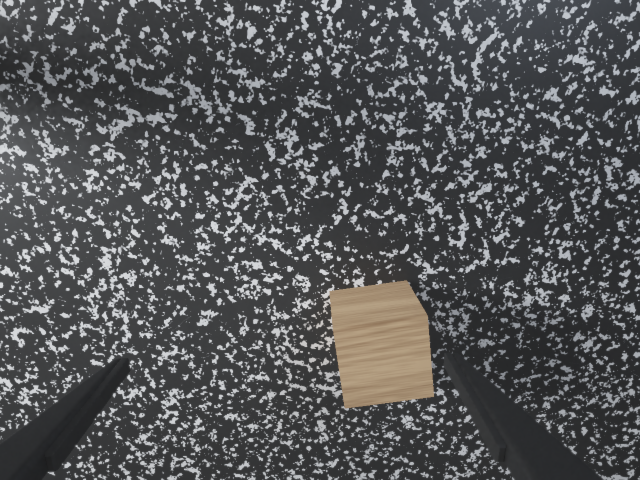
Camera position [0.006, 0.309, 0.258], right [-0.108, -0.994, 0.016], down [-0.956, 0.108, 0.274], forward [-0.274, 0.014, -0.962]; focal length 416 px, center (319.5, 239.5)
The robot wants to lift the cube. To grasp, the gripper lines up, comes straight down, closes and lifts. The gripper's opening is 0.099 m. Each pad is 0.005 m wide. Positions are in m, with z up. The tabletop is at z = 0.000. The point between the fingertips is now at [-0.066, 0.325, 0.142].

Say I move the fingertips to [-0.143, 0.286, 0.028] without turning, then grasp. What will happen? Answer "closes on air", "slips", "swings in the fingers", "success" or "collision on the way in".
success

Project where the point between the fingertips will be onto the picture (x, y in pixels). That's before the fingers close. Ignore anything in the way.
[376, 361]

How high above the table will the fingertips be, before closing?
0.028 m

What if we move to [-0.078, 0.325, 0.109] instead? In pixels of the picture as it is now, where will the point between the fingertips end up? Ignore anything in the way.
[296, 342]

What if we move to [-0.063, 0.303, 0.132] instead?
[354, 331]
